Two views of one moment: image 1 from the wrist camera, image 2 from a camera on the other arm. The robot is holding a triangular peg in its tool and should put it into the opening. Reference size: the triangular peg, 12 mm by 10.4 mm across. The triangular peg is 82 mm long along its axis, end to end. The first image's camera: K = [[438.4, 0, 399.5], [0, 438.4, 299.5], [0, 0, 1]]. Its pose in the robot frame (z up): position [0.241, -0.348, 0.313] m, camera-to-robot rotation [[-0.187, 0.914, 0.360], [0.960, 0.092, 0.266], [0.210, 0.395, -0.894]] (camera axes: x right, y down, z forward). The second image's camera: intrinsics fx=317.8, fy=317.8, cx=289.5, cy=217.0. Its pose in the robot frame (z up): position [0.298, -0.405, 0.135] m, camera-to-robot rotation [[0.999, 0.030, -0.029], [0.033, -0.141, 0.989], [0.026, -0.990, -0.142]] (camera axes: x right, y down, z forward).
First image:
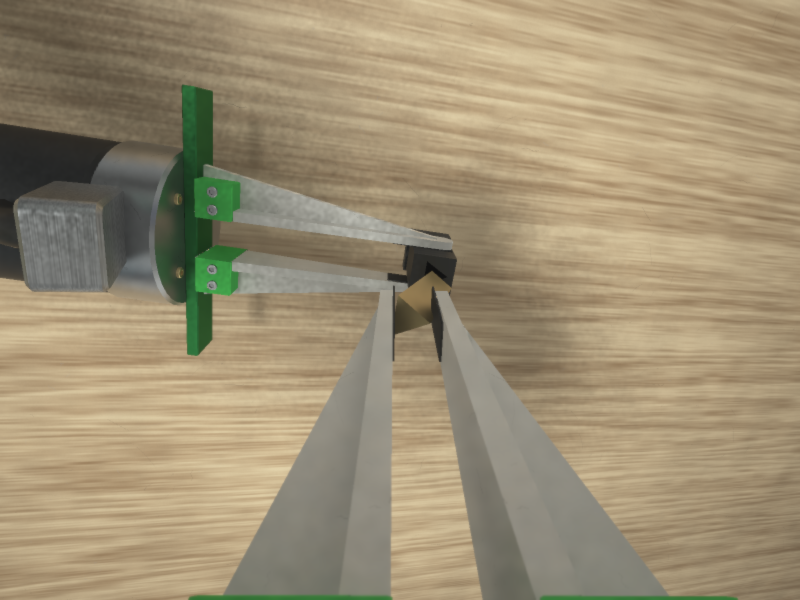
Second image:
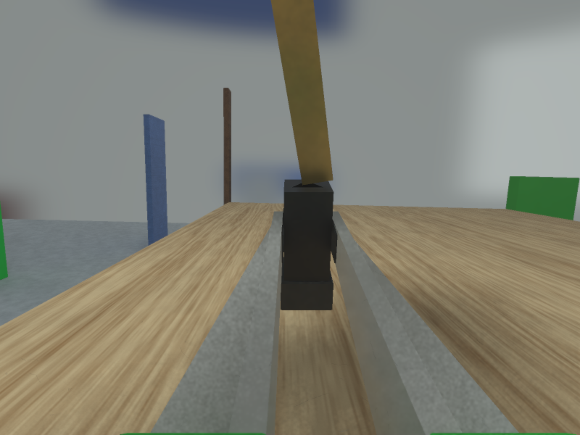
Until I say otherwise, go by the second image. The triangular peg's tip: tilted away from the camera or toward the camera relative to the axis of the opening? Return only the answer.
Away
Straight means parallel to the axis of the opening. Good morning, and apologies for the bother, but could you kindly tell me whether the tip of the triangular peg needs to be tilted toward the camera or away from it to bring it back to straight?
Toward
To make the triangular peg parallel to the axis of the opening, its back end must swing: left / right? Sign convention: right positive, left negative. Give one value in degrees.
9
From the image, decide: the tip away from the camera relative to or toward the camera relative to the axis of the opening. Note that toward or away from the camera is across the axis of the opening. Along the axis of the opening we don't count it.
Away
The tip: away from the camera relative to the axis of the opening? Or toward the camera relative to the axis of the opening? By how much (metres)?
Away, 0.0029 m
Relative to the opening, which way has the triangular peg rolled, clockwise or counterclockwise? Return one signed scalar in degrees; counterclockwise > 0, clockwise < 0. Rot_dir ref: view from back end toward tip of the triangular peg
-1
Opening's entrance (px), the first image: (432, 274)
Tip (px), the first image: (436, 285)
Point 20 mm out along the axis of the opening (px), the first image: (436, 289)
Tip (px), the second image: (317, 178)
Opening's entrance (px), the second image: (307, 185)
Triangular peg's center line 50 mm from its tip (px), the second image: (296, 35)
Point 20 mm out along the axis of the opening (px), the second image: (308, 132)
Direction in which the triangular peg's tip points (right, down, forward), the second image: [0.17, 0.82, 0.54]
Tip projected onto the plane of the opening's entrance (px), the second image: (316, 183)
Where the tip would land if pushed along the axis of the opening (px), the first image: (436, 283)
